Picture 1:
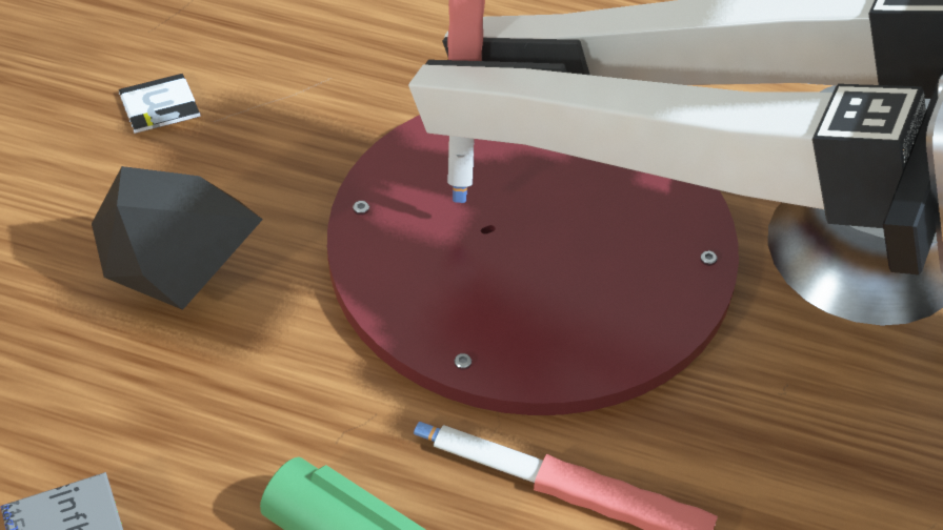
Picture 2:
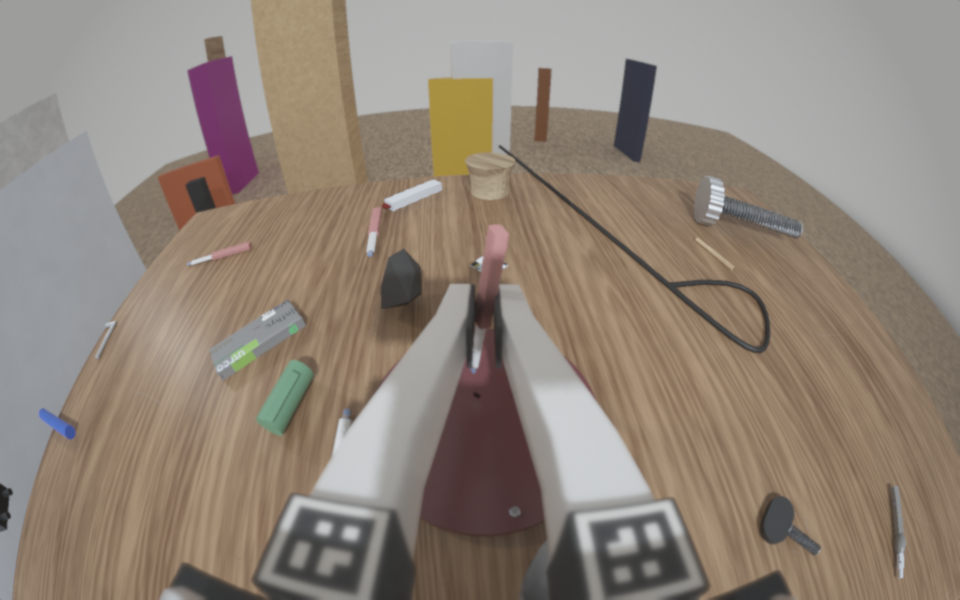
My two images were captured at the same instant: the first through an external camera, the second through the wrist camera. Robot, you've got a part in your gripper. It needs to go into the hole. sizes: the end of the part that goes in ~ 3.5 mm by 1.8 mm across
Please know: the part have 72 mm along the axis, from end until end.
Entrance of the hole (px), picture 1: x=488, y=229
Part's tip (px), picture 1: x=459, y=200
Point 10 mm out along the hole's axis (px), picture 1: x=489, y=203
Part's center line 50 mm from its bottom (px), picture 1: x=465, y=33
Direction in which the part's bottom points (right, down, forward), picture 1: [-0.04, 0.75, 0.67]
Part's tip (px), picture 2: x=472, y=370
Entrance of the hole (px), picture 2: x=476, y=395
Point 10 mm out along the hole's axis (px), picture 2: x=476, y=383
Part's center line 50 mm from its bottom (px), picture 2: x=489, y=282
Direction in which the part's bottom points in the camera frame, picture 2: [-0.13, 0.76, 0.64]
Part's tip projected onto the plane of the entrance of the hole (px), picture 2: x=473, y=381
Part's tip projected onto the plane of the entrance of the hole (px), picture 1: x=458, y=224

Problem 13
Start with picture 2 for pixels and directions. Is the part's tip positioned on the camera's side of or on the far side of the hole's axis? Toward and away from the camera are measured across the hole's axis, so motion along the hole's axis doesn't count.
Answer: Far side

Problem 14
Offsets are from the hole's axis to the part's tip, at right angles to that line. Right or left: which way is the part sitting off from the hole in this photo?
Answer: left

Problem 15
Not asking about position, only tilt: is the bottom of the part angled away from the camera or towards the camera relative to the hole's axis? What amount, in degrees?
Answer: Towards, 3 deg

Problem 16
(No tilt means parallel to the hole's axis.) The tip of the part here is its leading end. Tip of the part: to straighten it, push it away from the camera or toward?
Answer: Away

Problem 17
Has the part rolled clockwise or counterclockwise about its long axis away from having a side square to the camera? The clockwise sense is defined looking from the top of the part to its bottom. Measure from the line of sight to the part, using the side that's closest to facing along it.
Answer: Counterclockwise

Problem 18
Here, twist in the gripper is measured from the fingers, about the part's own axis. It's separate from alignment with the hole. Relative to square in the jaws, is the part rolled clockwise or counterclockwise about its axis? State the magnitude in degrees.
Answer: Counterclockwise, 21 deg

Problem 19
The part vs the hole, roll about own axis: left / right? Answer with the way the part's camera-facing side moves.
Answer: Left

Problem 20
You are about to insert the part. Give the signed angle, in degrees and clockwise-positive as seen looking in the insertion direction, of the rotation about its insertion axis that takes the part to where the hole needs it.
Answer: -32°

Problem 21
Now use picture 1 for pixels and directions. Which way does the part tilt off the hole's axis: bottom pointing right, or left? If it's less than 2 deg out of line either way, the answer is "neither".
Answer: neither

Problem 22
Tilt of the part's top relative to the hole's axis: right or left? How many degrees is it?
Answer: 0 deg
